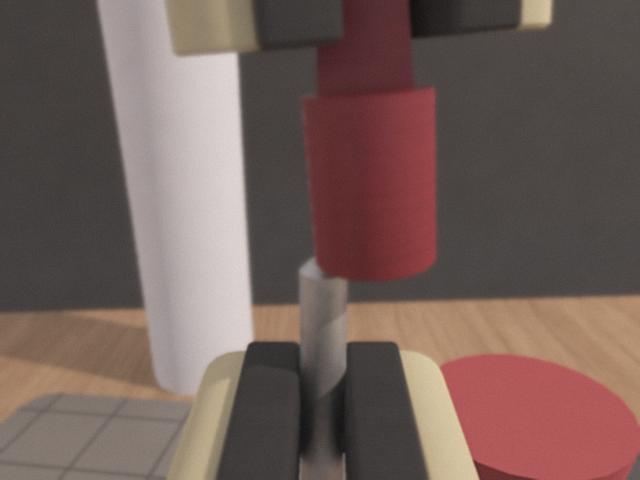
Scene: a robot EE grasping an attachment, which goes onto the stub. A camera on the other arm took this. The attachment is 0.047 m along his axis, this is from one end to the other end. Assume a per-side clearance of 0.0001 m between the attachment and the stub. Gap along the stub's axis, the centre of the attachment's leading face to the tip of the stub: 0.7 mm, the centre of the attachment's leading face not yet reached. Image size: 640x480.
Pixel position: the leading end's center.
(374,258)

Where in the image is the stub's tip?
(323,260)

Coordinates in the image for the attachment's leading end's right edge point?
(435,255)

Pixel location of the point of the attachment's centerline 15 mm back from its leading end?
(368,125)

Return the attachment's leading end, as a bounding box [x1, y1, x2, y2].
[315, 238, 435, 283]

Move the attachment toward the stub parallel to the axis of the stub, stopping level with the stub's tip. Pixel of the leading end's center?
(374,264)

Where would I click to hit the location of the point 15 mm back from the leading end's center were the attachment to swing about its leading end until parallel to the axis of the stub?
(380,124)

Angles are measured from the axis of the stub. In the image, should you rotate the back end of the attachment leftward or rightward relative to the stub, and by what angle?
Rightward, 5°

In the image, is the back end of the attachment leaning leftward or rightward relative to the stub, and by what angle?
Leftward, 5°

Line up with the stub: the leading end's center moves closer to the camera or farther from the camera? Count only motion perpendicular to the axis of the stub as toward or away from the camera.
farther

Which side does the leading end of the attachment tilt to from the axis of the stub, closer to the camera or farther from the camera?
farther

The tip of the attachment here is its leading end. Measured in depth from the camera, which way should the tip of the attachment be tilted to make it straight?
Toward the camera
